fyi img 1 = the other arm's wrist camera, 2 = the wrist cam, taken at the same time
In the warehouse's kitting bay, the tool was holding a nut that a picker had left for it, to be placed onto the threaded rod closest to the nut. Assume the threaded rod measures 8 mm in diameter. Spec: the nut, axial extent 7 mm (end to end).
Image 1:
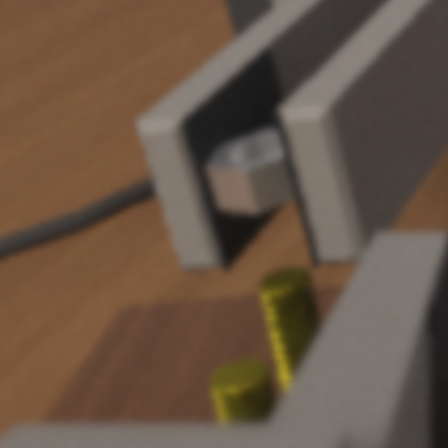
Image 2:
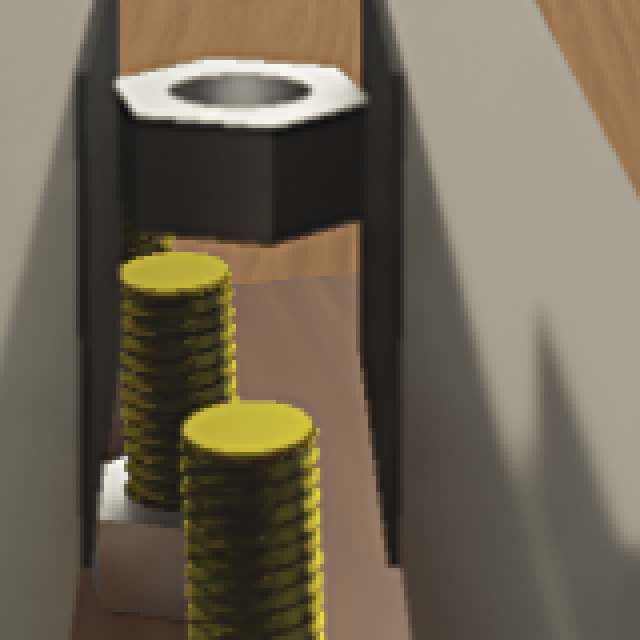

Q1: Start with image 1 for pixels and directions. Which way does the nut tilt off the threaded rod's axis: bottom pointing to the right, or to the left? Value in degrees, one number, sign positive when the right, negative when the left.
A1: 3

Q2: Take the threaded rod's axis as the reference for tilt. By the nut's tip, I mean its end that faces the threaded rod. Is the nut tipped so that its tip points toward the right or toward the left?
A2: Its tip points toward the right.

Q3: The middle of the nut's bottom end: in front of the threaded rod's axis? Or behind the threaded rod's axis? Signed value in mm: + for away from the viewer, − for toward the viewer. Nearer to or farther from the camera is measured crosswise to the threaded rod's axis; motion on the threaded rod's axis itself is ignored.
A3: 1

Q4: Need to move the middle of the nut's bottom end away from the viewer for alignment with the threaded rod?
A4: no
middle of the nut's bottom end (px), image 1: (268, 193)
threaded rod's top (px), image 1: (284, 277)
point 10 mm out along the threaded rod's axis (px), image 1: (270, 216)
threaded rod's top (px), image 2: (247, 426)
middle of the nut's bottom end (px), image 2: (240, 209)
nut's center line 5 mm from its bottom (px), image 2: (240, 122)
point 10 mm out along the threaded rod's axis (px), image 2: (241, 258)
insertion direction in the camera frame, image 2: [0.04, 0.98, 0.19]
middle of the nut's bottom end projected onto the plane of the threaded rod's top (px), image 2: (249, 432)
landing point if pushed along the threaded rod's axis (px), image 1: (286, 274)
